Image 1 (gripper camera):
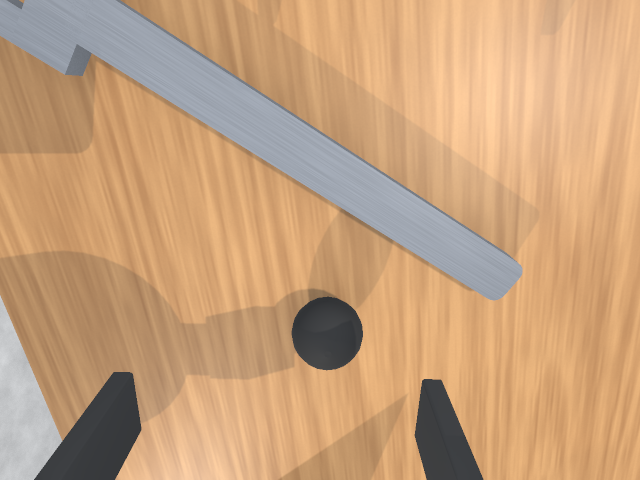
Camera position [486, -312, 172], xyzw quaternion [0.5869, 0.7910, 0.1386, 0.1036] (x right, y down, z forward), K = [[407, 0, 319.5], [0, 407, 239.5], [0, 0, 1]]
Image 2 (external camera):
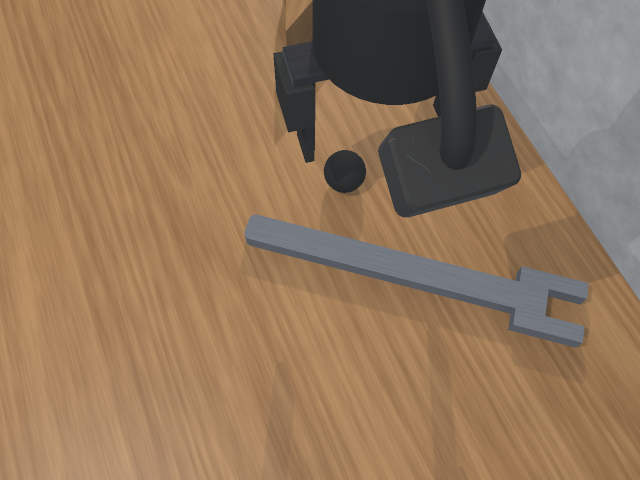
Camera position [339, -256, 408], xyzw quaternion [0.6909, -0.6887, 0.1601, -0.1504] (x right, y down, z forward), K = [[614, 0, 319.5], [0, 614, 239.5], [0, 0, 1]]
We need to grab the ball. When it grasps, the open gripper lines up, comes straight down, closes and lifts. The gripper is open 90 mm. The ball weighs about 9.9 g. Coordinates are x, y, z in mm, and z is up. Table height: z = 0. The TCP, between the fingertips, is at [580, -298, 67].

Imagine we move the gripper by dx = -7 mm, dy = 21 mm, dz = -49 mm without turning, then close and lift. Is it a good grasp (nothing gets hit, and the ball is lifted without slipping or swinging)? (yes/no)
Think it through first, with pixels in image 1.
Open fingertips: [237, 318] and [443, 323]
Their height above the table: 18 mm
Way in: clear.
The fingers overlap it by 14 mm from their tips.
Width at the pads: 30 mm
Once gripped, the pads press on it about 10° from head-on.
Weight: about 9.9 g
Center of mass: [327, 332], 5 mm horizontally from the middle of where it's gripped
The pads can hold that.
Answer: yes
